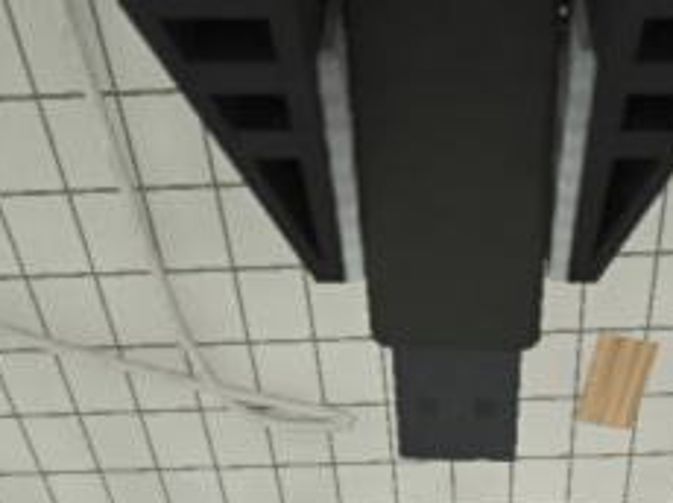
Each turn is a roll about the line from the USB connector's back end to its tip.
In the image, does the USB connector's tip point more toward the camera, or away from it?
away

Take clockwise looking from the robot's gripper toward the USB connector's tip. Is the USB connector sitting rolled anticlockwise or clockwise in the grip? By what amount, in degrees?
4.6° clockwise
